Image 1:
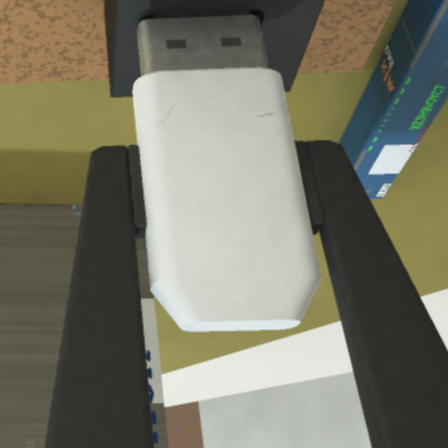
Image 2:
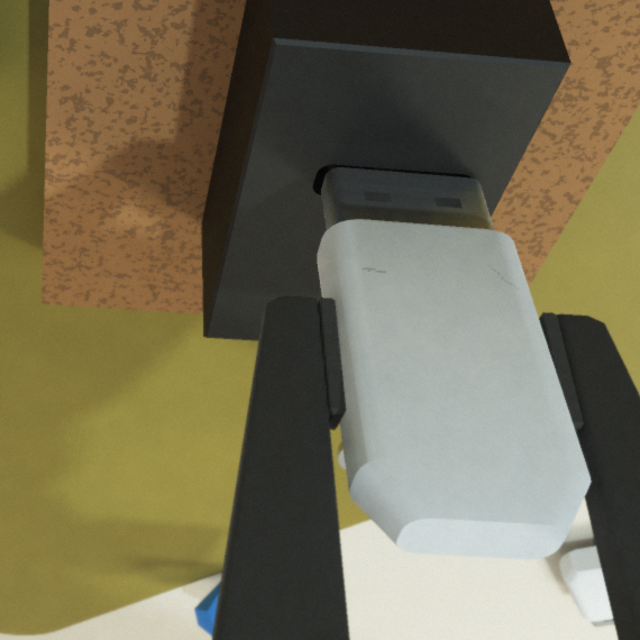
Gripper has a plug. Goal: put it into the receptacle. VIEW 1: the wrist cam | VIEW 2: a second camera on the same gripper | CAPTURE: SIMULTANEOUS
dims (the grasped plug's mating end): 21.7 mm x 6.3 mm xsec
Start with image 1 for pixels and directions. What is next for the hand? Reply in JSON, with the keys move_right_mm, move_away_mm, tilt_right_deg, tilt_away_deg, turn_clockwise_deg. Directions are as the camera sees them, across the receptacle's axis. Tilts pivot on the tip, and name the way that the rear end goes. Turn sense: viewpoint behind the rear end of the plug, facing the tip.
{"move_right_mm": 1.0, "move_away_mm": 0.2, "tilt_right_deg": 1, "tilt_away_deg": -6, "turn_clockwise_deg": 0}
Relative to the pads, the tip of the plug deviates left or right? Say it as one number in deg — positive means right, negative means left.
0
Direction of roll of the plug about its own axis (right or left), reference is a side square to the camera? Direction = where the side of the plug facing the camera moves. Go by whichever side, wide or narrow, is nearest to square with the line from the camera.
right
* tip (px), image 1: x=197, y=25
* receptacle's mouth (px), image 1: x=202, y=23
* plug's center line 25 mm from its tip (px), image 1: x=215, y=152
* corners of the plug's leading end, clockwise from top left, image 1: x=138, y=18, x=261, y=13, x=253, y=32, x=136, y=37
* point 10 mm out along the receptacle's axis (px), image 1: x=209, y=67
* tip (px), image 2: x=400, y=188
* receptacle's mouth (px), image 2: x=392, y=185
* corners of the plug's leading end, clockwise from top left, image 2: x=327, y=164, x=483, y=177, x=470, y=210, x=318, y=198
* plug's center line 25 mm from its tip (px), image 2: x=432, y=328
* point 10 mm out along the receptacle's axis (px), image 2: x=402, y=242
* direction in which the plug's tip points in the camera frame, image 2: [0.00, -0.69, 0.72]
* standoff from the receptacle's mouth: 1 mm
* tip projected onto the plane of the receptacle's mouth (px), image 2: x=399, y=185
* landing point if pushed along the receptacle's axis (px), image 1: x=196, y=23
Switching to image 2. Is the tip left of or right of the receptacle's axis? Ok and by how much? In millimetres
1 mm right
